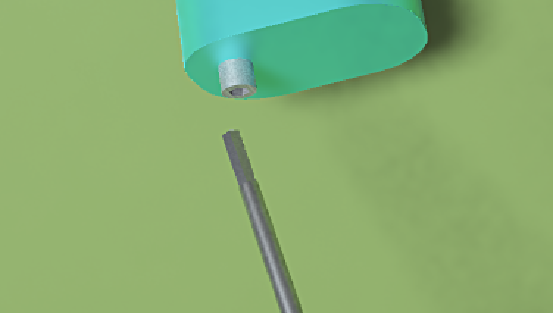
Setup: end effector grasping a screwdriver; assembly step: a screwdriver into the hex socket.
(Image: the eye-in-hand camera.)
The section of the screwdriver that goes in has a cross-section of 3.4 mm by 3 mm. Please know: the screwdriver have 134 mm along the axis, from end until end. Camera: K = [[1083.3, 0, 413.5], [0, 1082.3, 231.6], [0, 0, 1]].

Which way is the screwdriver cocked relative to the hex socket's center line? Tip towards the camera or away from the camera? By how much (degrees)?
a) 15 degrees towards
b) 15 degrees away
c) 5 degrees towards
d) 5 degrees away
d
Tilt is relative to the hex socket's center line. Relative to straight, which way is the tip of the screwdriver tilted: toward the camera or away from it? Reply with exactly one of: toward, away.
away
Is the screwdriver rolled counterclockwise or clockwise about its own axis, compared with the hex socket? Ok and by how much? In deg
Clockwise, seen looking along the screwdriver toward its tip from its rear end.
Can't tell exactly from this view: probably between 37 degrees clockwise and 3 degrees clockwise. I'd look again from closer, or from another side.
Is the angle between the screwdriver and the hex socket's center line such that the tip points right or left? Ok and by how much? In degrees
left, 10 degrees
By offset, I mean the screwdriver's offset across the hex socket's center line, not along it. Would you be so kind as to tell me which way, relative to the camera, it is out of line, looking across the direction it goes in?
Toward the camera
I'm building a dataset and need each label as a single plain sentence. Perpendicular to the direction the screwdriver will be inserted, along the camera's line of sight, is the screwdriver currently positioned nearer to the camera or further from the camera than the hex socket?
It is positioned nearer to the camera.
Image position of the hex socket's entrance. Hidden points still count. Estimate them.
(239, 91)
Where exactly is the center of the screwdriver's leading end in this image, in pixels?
(230, 133)
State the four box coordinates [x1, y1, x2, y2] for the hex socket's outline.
[229, 87, 249, 95]
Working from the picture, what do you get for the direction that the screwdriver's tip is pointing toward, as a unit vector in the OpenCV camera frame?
[-0.35, -0.89, 0.31]
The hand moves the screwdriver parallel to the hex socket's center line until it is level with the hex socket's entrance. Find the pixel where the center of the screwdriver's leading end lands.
(222, 70)
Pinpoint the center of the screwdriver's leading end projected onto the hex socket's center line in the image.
(247, 152)
